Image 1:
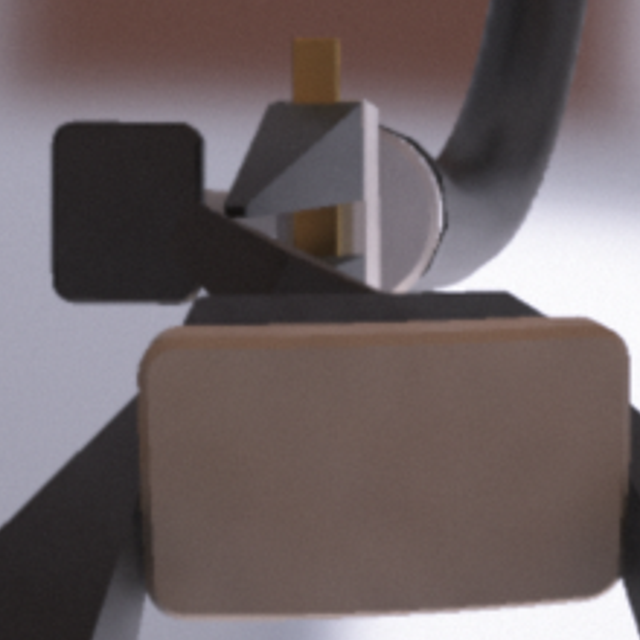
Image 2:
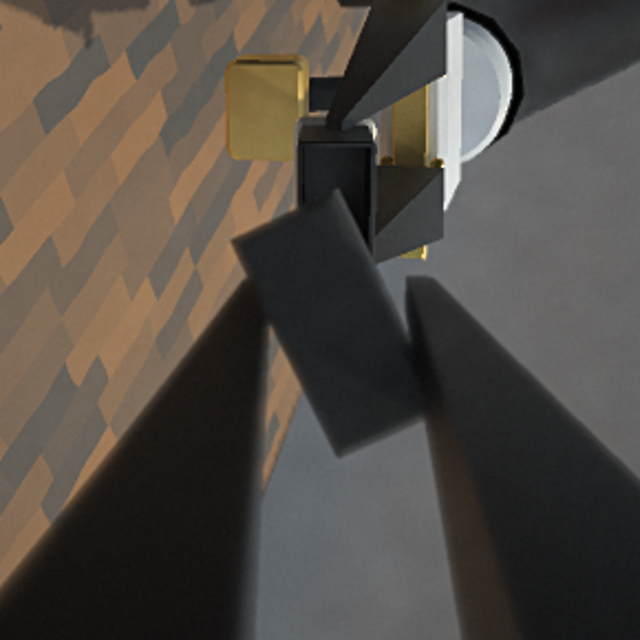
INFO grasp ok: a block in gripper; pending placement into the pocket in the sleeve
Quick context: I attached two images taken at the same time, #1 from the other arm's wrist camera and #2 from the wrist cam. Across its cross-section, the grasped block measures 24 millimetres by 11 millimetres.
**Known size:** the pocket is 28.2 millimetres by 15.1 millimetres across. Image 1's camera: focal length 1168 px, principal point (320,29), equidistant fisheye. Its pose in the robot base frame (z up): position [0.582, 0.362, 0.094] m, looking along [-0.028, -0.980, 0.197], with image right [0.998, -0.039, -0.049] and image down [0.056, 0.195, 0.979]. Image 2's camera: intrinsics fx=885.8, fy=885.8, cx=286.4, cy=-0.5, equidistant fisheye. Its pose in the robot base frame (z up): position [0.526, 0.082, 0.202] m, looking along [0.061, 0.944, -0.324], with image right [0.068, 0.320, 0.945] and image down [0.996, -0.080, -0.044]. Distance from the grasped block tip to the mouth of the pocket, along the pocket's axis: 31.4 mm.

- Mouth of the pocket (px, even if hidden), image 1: (354,383)
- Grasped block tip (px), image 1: (352,330)
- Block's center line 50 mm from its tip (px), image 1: (268,274)
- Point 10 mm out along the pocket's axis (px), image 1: (347,363)
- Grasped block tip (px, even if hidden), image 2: (339,257)
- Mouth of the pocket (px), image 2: (336,209)
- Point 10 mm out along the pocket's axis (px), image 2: (337,220)
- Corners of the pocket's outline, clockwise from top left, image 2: (302,146), (371,147), (369,269), (301,269)
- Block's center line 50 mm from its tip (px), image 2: (338,288)
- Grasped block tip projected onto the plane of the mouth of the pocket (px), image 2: (336,218)
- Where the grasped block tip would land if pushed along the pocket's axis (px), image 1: (376,383)
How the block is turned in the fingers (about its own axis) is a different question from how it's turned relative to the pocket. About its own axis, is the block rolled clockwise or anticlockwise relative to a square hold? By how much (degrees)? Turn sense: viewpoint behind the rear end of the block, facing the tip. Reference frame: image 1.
Anticlockwise, 26 degrees
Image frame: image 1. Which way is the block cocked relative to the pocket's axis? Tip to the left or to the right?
Right
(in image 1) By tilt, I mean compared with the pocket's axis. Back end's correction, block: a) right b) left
a
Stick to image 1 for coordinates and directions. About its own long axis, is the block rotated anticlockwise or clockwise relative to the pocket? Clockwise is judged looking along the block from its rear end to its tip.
Anticlockwise
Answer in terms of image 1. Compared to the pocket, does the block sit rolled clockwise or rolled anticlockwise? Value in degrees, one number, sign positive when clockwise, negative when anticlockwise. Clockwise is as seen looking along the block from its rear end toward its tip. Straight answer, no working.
-26
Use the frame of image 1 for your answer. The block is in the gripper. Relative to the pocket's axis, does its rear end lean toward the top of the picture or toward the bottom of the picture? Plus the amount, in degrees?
Up, 2 degrees
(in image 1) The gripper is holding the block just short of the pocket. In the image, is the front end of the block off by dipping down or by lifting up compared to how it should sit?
down
